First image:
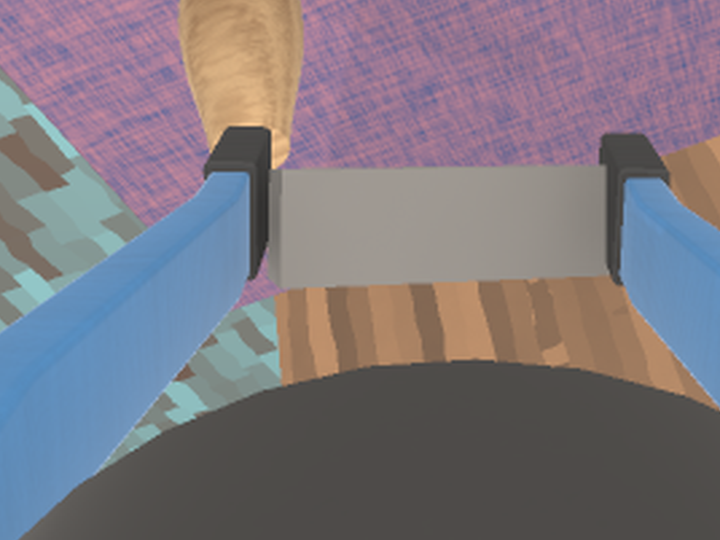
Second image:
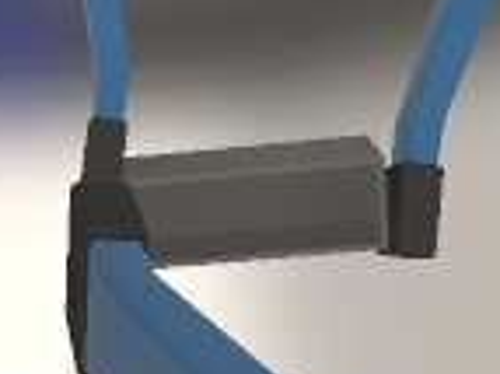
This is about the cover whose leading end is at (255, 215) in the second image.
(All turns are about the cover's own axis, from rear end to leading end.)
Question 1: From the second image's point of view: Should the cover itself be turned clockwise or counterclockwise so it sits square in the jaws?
clockwise
